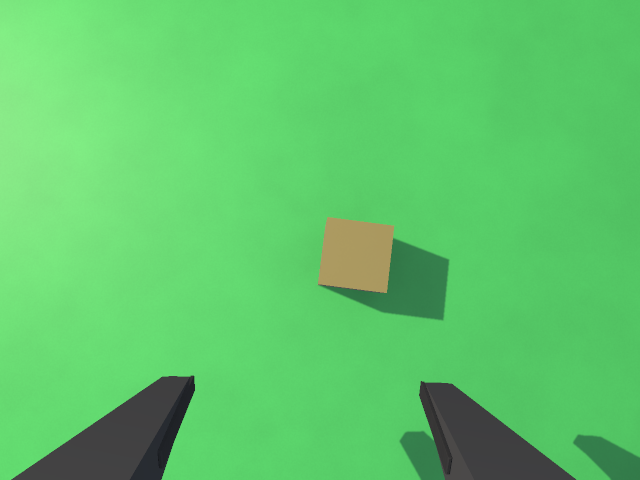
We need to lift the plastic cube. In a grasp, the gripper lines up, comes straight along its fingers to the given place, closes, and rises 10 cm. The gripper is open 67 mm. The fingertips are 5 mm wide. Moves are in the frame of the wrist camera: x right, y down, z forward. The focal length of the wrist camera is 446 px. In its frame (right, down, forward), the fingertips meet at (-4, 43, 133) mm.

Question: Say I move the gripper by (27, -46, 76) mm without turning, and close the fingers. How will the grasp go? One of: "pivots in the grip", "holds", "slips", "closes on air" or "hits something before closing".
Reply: holds

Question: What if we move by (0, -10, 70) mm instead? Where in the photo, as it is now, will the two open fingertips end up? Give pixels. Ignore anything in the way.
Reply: (238, 310) and (385, 314)

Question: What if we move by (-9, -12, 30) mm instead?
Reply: (192, 324) and (376, 329)

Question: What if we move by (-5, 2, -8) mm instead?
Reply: (169, 400) and (409, 406)

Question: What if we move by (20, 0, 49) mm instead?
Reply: (277, 344) and (442, 348)

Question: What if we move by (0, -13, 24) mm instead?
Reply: (214, 324) and (404, 329)

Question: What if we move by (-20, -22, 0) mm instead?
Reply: (128, 309) and (353, 315)

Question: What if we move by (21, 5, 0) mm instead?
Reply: (266, 400) and (490, 405)

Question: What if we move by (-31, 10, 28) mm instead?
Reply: (131, 384) and (317, 388)
